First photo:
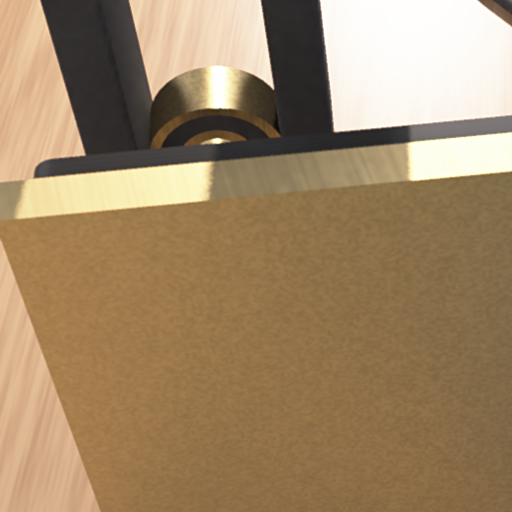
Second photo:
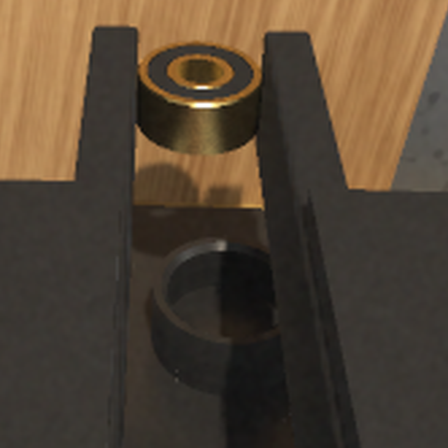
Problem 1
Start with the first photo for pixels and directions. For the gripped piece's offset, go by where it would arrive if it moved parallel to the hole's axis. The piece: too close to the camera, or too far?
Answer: Too far

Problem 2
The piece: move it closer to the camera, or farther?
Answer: Closer

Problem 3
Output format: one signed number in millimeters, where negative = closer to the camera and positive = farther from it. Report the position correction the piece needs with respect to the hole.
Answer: -8

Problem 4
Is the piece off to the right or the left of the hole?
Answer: It's off to the left.

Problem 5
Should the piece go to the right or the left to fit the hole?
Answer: It should go to the right.
